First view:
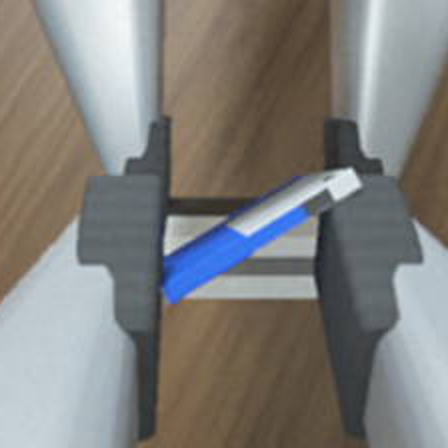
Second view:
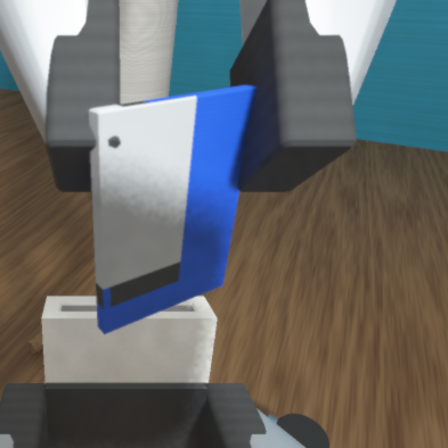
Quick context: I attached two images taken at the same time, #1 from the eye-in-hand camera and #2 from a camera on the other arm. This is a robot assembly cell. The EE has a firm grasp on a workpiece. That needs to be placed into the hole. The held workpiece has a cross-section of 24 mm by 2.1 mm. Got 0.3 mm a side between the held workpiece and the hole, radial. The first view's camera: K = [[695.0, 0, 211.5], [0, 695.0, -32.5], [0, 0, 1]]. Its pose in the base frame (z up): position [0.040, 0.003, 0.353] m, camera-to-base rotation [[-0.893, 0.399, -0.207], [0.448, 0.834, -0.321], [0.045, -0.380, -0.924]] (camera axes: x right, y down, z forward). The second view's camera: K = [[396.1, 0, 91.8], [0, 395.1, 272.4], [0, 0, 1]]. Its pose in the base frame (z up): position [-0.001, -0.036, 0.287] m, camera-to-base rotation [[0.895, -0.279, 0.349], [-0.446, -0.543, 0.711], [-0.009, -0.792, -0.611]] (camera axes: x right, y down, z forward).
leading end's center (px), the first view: (233, 223)
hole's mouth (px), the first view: (265, 267)
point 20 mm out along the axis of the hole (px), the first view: (282, 315)
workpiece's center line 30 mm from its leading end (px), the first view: (261, 234)
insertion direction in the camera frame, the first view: [-0.04, 0.13, 0.99]
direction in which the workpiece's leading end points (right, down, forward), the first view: [-0.07, 0.31, 0.95]
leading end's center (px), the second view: (163, 305)
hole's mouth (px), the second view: (127, 306)
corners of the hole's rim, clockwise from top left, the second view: (61, 303), (191, 303), (195, 310), (60, 310)
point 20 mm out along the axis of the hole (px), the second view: (131, 200)
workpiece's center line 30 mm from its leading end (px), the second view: (178, 114)
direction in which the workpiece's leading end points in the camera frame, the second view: [0.04, 0.83, 0.55]
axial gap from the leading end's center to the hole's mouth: 4.0 mm
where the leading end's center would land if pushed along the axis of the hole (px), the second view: (162, 327)
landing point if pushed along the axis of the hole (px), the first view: (231, 217)

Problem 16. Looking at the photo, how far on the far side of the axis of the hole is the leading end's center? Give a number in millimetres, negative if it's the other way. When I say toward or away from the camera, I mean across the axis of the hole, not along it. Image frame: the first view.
-8.8

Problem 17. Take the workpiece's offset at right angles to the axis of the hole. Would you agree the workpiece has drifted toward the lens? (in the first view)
Yes

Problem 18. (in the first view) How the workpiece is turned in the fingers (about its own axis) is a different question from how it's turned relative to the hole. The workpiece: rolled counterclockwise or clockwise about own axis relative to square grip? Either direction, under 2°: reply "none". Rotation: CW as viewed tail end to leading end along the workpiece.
counterclockwise

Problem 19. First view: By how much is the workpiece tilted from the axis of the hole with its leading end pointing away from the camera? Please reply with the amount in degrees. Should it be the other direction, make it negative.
10

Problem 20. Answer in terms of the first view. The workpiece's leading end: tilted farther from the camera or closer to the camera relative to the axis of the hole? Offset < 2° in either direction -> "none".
farther

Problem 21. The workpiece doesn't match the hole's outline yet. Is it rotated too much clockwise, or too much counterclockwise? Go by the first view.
It's rotated too much counterclockwise.

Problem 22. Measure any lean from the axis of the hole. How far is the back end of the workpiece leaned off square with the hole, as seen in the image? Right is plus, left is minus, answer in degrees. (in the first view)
6°

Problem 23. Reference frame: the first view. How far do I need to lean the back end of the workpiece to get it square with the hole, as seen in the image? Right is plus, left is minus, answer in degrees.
-6°

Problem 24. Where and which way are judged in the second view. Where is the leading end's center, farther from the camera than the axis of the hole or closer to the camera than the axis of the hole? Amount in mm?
closer, 6.6 mm
